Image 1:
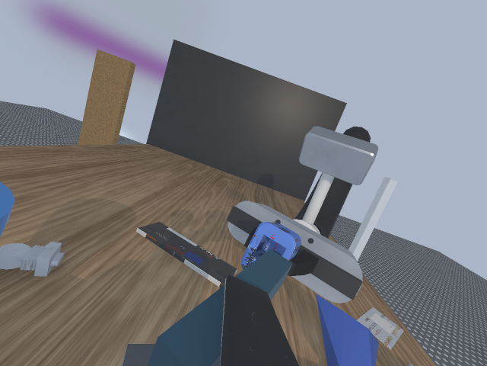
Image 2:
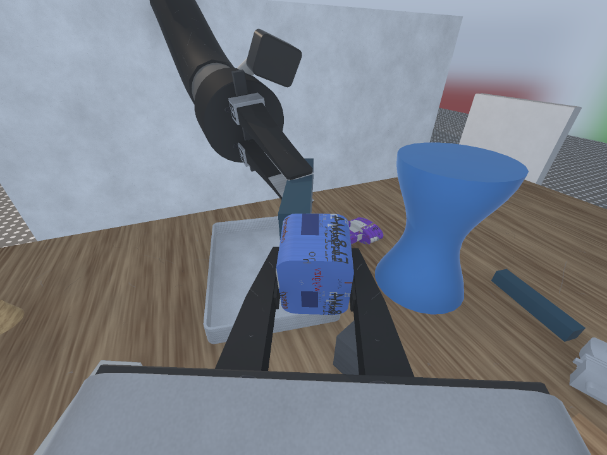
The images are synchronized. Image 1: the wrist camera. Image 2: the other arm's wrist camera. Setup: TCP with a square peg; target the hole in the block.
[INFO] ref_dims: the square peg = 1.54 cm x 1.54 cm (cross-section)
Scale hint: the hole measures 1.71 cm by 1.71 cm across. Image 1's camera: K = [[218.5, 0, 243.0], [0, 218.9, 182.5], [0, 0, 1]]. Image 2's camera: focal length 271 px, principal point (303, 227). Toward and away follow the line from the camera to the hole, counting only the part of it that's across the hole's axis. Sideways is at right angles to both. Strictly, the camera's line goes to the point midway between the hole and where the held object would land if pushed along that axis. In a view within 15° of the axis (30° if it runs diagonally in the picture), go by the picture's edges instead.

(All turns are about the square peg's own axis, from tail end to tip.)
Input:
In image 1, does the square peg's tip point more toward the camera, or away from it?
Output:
away
